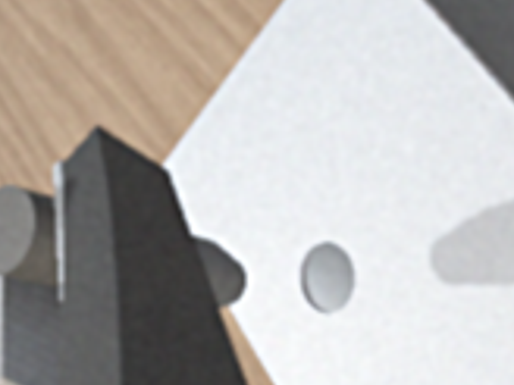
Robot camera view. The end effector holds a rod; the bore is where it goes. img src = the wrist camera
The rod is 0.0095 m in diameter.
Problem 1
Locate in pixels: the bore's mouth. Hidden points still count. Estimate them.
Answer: (326, 277)
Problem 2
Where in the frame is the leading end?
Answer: (228, 282)
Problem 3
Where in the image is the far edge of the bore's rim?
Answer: (298, 277)
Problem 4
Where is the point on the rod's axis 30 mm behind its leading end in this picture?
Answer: (61, 243)
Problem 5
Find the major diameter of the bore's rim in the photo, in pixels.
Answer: 73 px
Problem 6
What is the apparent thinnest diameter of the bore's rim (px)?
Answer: 57 px
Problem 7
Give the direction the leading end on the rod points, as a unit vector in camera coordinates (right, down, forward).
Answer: [0.69, 0.21, 0.69]
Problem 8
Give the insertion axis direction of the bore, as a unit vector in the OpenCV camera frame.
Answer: [0.78, 0.06, 0.62]
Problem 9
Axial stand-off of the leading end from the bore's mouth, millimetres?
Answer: 18 mm
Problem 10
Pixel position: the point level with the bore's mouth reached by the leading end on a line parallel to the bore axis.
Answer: (321, 281)
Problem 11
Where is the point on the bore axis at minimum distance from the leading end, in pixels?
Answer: (233, 277)
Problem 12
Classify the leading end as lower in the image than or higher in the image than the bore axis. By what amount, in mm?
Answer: Lower, 1 mm
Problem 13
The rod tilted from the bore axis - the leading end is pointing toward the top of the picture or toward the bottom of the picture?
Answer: Down
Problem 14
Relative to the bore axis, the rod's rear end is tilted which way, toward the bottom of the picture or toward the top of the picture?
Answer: Up
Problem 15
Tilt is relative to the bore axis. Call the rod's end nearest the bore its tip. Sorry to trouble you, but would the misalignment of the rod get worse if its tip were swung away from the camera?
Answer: Yes
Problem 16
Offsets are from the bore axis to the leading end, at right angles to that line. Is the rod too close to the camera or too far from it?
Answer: Too far
